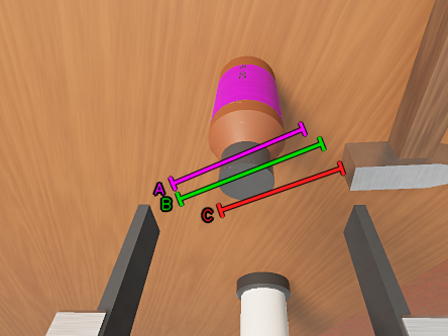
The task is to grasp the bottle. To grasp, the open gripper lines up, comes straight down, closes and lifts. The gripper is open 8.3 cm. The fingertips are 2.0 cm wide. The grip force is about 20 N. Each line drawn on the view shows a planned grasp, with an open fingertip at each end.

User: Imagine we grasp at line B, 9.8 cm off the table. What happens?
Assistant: It's held firmly, and lifts cleanly.
